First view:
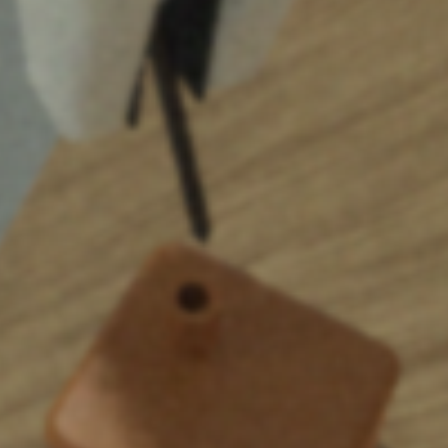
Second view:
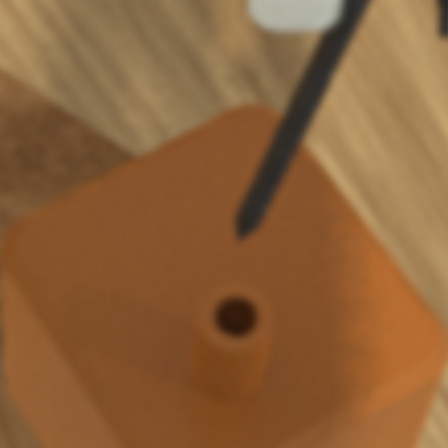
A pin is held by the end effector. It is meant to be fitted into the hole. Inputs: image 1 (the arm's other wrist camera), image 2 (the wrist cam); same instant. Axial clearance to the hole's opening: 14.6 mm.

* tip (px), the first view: (204, 244)
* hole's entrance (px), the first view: (192, 297)
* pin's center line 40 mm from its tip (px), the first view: (165, 76)
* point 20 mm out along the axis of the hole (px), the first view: (197, 221)
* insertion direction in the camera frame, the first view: [0.07, 0.56, 0.83]
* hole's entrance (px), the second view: (236, 316)
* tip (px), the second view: (238, 239)
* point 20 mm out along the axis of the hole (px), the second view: (252, 215)
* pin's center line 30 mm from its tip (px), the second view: (322, 67)
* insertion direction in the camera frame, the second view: [-0.06, 0.57, 0.82]
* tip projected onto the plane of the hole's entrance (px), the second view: (227, 311)
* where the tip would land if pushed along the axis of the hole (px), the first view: (200, 297)
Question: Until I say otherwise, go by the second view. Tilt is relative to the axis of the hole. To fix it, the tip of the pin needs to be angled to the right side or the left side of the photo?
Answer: It needs to be angled to the right side.
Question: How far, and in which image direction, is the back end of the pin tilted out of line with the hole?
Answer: 8° to the right
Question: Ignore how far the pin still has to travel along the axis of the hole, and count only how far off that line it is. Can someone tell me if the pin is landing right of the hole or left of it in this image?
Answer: It's landing left of it.
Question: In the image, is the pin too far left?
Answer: Yes
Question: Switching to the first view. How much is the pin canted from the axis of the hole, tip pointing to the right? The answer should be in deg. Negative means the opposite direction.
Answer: 7
